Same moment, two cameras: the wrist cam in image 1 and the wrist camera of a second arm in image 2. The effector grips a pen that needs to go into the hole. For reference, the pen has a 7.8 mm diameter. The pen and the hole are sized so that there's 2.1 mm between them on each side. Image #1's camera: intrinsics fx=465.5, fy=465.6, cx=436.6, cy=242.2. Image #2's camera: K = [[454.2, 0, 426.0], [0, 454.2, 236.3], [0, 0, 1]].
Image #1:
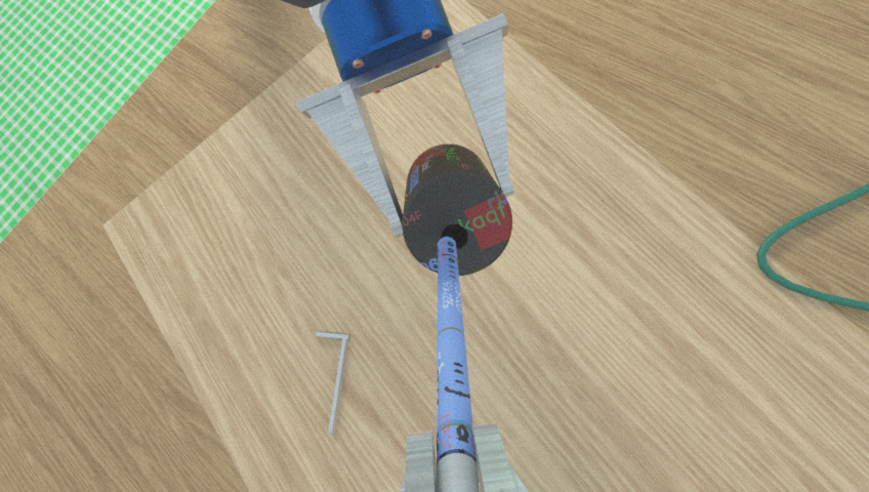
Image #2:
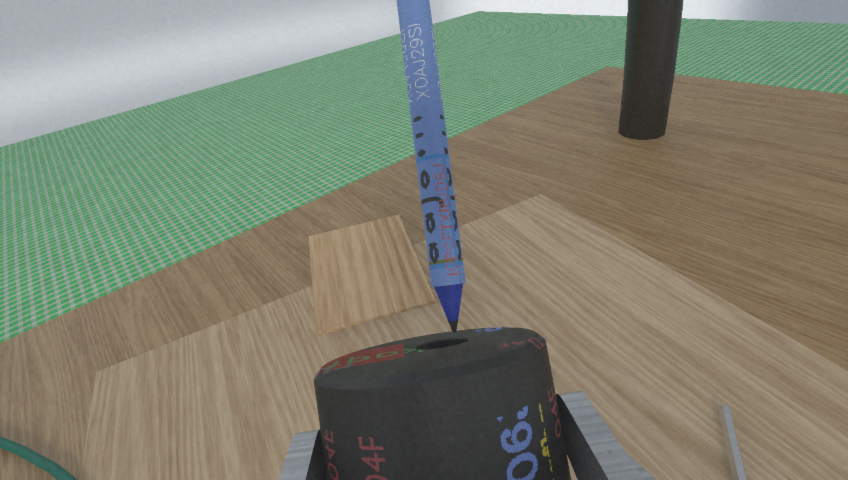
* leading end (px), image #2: (454, 332)
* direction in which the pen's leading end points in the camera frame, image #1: [0.00, -0.37, 0.93]
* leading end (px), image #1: (446, 236)
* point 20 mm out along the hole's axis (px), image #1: (458, 254)
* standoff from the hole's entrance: 2.2 mm
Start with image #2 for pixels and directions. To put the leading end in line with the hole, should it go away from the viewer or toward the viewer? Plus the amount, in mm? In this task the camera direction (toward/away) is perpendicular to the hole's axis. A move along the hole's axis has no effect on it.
2.4 mm away
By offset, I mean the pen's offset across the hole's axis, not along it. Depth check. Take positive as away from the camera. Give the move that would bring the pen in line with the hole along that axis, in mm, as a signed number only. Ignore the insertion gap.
+2.4
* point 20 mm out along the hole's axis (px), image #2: (427, 256)
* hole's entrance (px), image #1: (454, 237)
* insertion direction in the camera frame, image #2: [0.16, 0.98, -0.08]
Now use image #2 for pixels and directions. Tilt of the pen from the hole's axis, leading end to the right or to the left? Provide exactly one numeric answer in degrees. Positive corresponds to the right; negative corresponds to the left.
-2
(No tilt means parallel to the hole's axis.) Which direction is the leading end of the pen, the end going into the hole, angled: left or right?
left
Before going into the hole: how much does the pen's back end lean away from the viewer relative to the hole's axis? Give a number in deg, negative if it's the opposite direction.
0
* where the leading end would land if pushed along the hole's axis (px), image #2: (456, 342)
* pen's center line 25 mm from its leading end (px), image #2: (440, 221)
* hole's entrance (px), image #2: (441, 343)
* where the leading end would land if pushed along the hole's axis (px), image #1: (446, 234)
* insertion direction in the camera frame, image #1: [-0.03, -0.35, 0.94]
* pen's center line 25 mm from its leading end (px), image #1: (447, 259)
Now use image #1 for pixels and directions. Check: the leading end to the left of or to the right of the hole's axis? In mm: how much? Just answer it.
3.6 mm left
